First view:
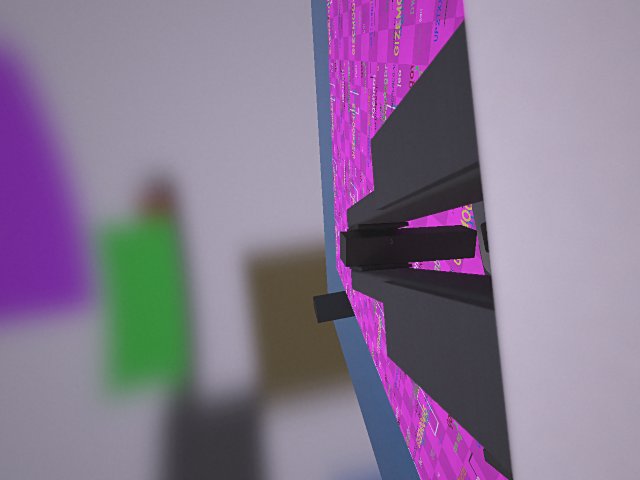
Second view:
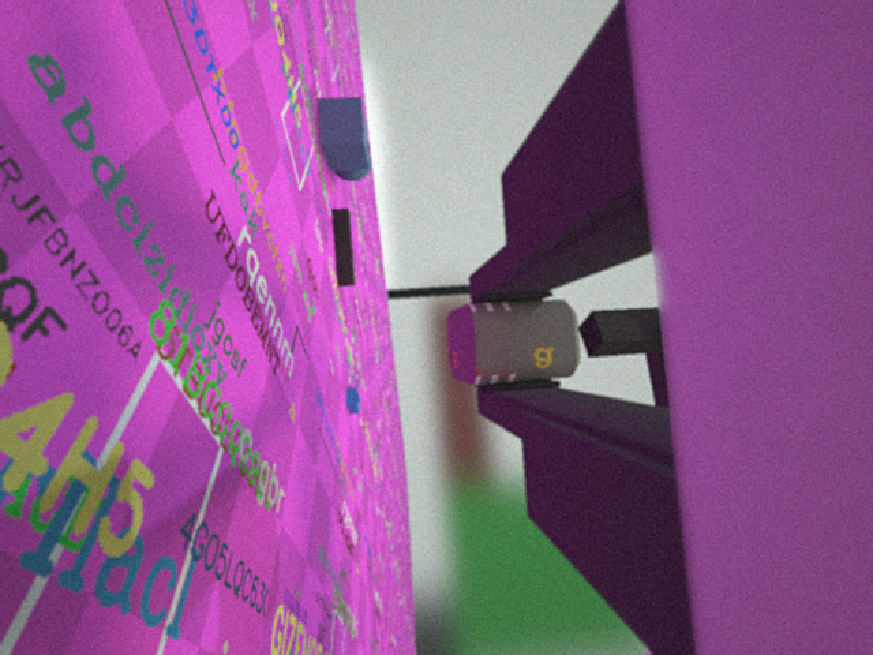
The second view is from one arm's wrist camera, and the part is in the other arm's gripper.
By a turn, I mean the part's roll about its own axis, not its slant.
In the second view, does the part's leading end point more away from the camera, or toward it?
Toward
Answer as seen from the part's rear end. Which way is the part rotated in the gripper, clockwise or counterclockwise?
Clockwise
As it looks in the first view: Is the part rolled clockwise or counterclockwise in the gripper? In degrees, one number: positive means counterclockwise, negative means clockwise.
-18
